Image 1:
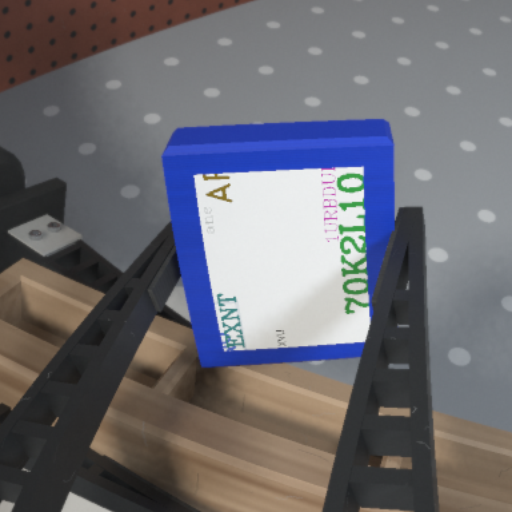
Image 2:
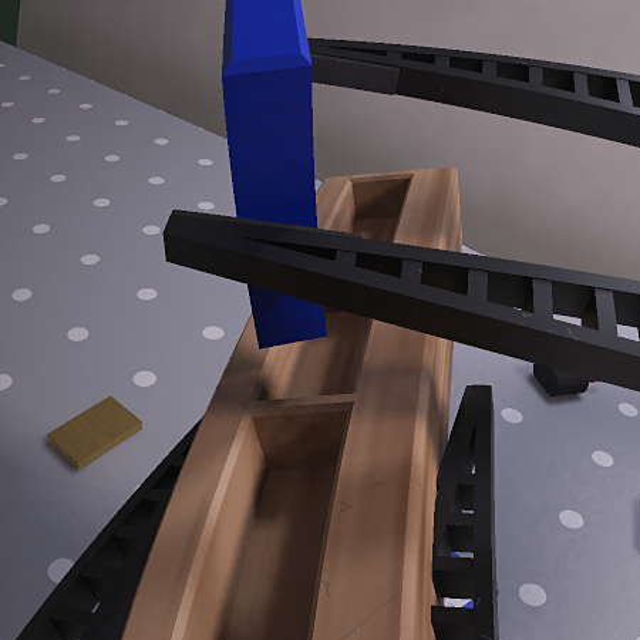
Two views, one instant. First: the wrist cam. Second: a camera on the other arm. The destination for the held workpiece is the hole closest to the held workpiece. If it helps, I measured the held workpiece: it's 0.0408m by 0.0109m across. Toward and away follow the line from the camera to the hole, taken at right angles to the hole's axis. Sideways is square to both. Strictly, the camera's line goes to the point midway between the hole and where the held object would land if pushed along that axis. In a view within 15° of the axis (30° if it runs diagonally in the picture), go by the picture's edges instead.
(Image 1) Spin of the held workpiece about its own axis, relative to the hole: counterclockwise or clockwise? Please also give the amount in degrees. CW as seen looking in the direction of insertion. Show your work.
Across its leading end, its midline runs from (210, 354) to (390, 342)
Matched to the hole, that would run from (217, 337) to (389, 360)
So it's rolled about 17° counterclockwise
So: counterclockwise, 17°

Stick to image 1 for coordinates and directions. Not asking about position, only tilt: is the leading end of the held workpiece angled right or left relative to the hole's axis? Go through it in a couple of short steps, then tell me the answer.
Leading end at (299, 349)
30 mm back along its center line: (284, 220)
If it were straight, that would be at (327, 218)
The difference has a component of 41.1 px left
At about 5.25 px/mm, that's 41.1 / 5.25 = 7.8 mm
Its rear end leans asin(7.8 / 30) = 15° that way, so its leading end points right
So: right

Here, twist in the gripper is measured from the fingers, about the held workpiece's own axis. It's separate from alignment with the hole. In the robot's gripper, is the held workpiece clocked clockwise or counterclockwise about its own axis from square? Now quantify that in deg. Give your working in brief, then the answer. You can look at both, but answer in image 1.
Across its leading end, its midline runs from (210, 354) to (390, 342)
Square in the fingers, that would run from (217, 337) to (389, 359)
So it's rolled about 17° counterclockwise
So: counterclockwise, 17°

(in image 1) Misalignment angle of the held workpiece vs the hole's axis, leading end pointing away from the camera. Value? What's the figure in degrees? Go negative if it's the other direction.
6

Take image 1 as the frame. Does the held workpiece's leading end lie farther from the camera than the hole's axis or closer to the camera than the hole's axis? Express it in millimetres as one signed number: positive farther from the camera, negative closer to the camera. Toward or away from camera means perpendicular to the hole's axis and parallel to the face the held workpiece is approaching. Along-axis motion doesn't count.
6.5

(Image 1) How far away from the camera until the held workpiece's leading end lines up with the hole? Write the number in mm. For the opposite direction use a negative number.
-6.5
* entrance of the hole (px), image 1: (282, 408)
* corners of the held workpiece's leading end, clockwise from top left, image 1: (212, 341), (388, 330), (392, 354), (209, 367)
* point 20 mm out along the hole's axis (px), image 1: (296, 328)
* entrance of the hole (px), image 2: (327, 317)
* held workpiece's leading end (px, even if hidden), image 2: (280, 264)
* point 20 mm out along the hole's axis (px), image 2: (308, 213)
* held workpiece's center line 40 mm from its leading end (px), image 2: (264, 49)
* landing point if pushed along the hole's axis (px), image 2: (292, 320)
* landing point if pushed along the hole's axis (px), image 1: (292, 391)
